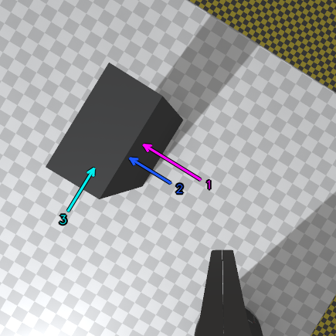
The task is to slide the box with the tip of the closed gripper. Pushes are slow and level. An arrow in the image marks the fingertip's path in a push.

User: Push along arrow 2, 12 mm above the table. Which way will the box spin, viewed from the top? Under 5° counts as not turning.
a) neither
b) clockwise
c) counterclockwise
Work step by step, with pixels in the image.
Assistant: The push goes from [170, 182] to [130, 158].
In the image, it goes mostly left.
The center of mass is at [129, 138]. Projected to the push's height, it's at [142, 141].
The push's line passes below the center of mass.
Pushing left, below the center of mass, turns it clockwise.
Answer: b
